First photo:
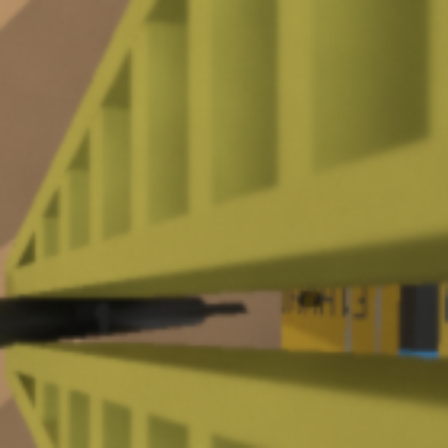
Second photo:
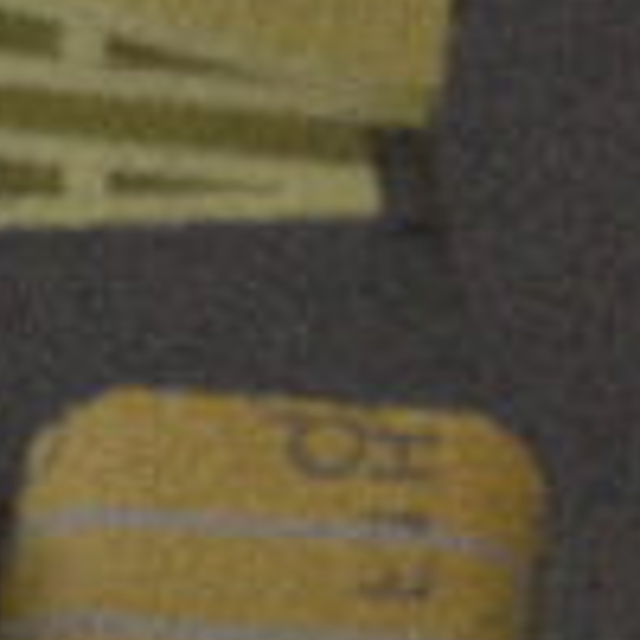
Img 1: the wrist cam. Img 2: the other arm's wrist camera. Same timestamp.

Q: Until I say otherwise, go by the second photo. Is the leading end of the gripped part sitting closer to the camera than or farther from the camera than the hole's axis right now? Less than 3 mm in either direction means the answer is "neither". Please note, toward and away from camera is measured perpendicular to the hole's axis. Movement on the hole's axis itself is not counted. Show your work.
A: The second photo: tip at (425, 320), hole at (406, 463)
The first photo: tip at (234, 308), hole at (309, 299)
Let g be the gap along the axis, d the offset away from the second photo's camera, and s the offset to the right in the second photo
s ≈ 0.5 mm
In the second photo it looks 8.7 mm out along the axis: 0.88 g - 0.48 d = 8.7
In the first photo it looks 1.2 mm across the axis (down is positive): 1.0 d - 0.01 s = 1.2
Solving: g = 10.5 mm, d = 1.2 mm
Final answer: neither
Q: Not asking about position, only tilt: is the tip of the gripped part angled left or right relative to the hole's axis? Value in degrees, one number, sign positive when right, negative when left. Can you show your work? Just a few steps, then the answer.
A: Tip at (425, 320)
10 mm back along its center line: (410, 195)
If it were straight, that would be at (435, 190)
The difference has a component of 24.7 px left
At about 13.89 px/mm, that's 24.7 / 13.89 = 1.8 mm
Its back end leans asin(1.8 / 10) = 10° that way, so its tip points right
Final answer: 10
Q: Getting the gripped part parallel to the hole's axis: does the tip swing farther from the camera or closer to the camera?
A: Farther
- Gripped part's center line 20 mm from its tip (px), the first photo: (104, 316)
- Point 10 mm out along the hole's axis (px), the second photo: (418, 316)
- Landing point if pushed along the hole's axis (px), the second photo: (413, 474)
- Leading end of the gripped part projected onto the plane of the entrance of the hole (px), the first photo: (307, 308)
